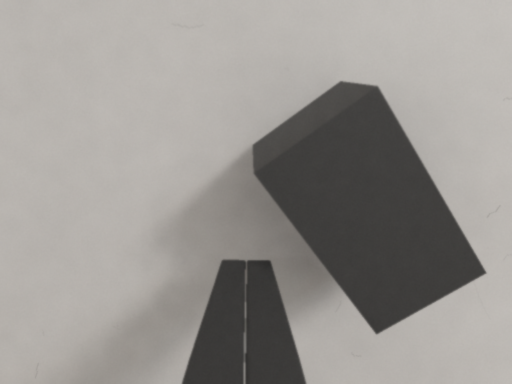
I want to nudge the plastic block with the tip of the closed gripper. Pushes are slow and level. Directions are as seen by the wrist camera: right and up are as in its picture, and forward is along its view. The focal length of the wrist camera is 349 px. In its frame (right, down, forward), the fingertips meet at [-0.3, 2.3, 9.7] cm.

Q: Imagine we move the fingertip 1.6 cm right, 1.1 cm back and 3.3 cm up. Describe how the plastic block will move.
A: It slides, and turns clockwise by about 35° (seen from above).

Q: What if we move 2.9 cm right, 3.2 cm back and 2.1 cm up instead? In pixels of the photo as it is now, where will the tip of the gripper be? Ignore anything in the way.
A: [398, 205]

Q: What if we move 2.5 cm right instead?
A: [334, 275]

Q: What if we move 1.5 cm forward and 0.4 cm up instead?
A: [247, 252]
